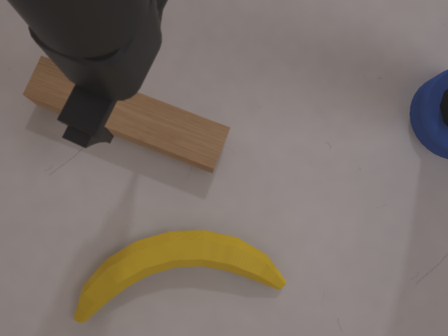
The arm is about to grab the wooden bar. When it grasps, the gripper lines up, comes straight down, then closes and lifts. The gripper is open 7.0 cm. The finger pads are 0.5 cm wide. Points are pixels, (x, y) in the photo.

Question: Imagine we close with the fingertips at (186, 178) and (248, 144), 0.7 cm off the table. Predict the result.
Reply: It slips out as the fingers close.
